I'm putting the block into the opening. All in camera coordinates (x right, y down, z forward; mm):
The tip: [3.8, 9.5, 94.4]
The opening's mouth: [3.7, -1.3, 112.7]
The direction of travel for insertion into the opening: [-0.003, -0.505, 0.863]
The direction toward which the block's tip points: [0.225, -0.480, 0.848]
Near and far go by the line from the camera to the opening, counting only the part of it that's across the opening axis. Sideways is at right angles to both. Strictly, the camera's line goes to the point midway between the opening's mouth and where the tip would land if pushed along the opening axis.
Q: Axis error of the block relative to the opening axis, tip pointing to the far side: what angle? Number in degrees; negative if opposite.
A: 2
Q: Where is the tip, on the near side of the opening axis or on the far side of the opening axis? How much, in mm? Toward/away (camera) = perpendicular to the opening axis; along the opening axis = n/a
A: 0.1 mm to the far side
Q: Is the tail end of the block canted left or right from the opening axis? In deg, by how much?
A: 13° left
